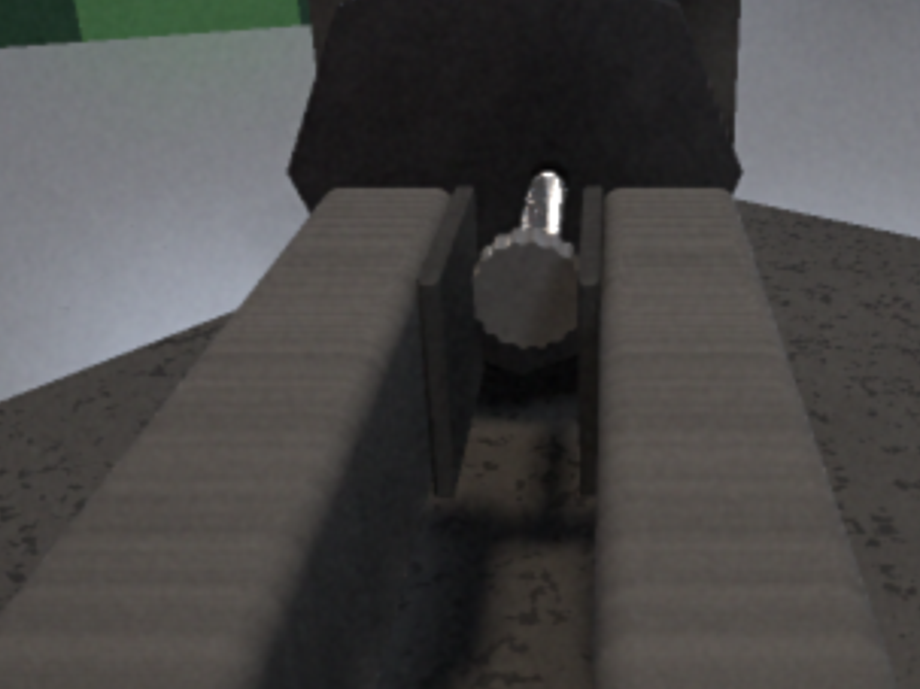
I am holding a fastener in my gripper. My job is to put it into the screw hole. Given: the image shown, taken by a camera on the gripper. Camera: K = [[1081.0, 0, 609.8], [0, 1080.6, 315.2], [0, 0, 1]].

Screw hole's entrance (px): (549, 179)
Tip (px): (547, 190)
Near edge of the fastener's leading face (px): (550, 173)
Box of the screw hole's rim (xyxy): [530, 160, 569, 197]
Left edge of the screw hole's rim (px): (530, 175)
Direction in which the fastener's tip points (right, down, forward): [0.01, -0.42, 0.91]
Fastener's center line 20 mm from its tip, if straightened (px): (538, 244)
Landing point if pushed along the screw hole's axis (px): (550, 178)
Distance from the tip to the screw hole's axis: 0 mm
